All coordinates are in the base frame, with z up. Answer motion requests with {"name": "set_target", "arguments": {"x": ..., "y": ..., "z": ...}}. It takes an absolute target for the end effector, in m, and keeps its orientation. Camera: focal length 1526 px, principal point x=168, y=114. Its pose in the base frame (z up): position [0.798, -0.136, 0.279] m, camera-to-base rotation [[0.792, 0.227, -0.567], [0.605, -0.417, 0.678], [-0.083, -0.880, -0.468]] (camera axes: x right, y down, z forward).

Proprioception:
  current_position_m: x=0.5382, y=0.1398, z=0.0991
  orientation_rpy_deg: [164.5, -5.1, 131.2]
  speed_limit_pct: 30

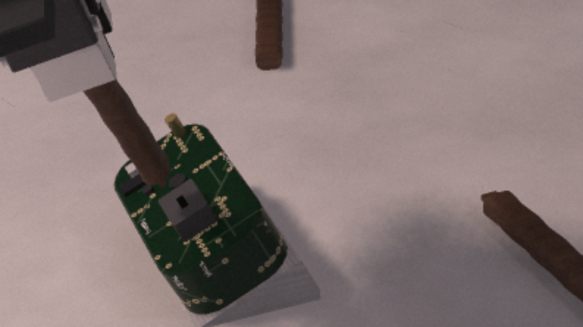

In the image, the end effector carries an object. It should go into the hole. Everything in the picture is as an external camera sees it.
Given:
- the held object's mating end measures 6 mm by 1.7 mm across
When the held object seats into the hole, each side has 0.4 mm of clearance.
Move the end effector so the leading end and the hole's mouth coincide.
{"name": "set_target", "arguments": {"x": 0.5419, "y": 0.1438, "z": 0.0900}}
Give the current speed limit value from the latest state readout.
30%
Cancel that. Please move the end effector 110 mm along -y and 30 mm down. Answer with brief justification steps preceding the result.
Now at x=0.5382, y=0.1398, z=0.0991
Move by x=0.0000, y=-0.1100, z=-0.0300
x: 0.5382 + 0.0000 = 0.5382
y: 0.1398 - 0.1100 = 0.0298
z: 0.0991 - 0.0300 = 0.0691
Answer: {"name": "set_target", "arguments": {"x": 0.5382, "y": 0.0298, "z": 0.0691}}
